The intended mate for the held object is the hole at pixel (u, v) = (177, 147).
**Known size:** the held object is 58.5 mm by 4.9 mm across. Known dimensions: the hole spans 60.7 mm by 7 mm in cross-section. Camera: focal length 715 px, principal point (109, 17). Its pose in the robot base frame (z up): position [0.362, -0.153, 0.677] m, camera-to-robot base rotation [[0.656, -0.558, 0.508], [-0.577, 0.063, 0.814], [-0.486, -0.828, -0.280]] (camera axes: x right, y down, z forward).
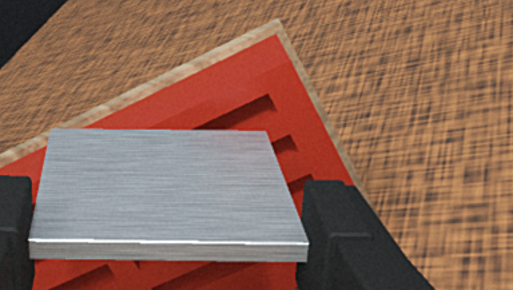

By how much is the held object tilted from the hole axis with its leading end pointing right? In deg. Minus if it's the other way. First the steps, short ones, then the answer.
Leading end at (157, 137)
30 mm back along its center line: (163, 200)
If it were straight, that would be at (162, 200)
The difference has a component of 0.8 px right
At about 4.27 px/mm, that's 0.8 / 4.27 = 0.2 mm
Its rear end leans asin(0.2 / 30) = 0° that way
So: 0
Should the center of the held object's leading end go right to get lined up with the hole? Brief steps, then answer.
Leading end at (157, 137), hole at (177, 147)
Gap along the axis ≈ 9.5 mm
Pushed straight in, it lands at (156, 120)
Its miss has a component of 18.5 px left
Scale that way ≈ 3.47 px/mm
Offset = 18.5 / 3.47 = 5.3 mm
So: Yes
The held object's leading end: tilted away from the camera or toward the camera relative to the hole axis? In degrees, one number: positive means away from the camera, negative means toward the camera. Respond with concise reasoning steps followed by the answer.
Leading end at (157, 137)
30 mm back along its center line: (163, 200)
If it were straight, that would be at (162, 200)
The difference has a component of 0.1 px toward the camera
At about 3.66 px/mm, that's 0.1 / 3.66 = 0.0 mm
Its rear end leans asin(0.0 / 30) = 0° that way
So: 0
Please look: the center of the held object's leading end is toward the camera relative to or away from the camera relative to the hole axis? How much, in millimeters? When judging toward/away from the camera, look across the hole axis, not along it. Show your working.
Leading end at (157, 137), hole at (177, 147)
Gap along the axis ≈ 9.5 mm
Pushed straight in, it lands at (156, 120)
Its miss has a component of 28.6 px toward the camera
Scale that way ≈ 3.08 px/mm
Offset = 28.6 / 3.08 = 9.3 mm
So: Toward, 9.3 mm
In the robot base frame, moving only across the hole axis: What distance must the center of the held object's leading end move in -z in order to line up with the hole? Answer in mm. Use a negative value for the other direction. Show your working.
Move right ≈ 5.3 mm, along [0.68, -0.63, -0.38]
Move away from the camera ≈ 9.3 mm, along [-0.28, 0.26, -0.92]
z: 5.3 × -0.38 + 9.3 × -0.92 = -10.6 mm
So: 10.6
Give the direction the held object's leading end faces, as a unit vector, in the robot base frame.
[0.68, 0.74, 0.00]
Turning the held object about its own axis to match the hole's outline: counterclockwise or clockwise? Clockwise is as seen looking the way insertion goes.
Counterclockwise
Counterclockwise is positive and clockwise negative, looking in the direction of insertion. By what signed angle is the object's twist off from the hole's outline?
-29°
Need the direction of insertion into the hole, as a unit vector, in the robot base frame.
[0.68, 0.73, 0.00]
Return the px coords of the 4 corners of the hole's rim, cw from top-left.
(81, 181), (268, 93), (278, 112), (92, 199)
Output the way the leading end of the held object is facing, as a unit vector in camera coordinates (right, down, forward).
[0.02, -0.33, 0.94]
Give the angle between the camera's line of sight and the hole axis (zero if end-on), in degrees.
30 degrees
